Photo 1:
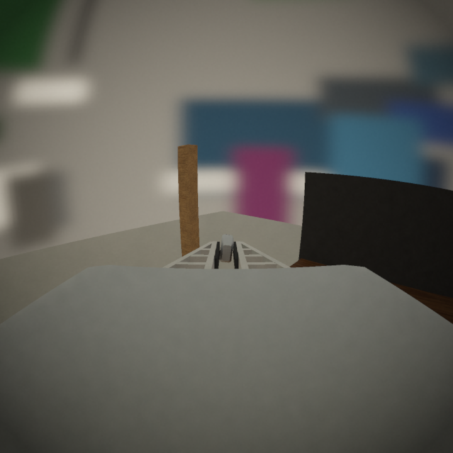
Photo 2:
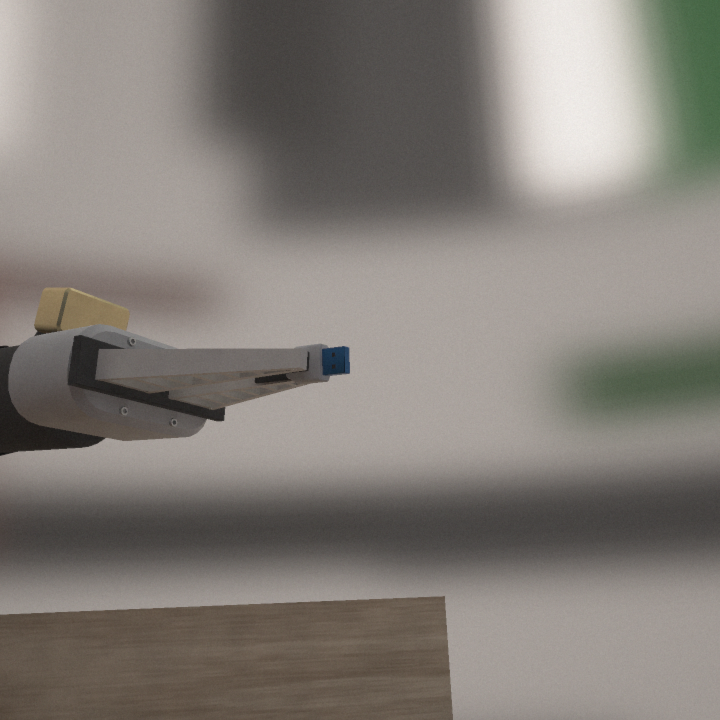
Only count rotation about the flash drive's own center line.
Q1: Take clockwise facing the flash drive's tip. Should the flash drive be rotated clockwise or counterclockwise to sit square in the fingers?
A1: Clockwise
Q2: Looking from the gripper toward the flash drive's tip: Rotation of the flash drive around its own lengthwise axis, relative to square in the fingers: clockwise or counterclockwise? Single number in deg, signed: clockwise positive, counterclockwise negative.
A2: 7
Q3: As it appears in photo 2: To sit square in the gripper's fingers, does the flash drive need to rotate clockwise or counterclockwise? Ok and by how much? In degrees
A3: 7° clockwise
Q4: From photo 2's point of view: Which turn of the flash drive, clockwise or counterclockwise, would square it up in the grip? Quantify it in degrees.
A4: 7° clockwise
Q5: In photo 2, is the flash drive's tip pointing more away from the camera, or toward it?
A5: Toward
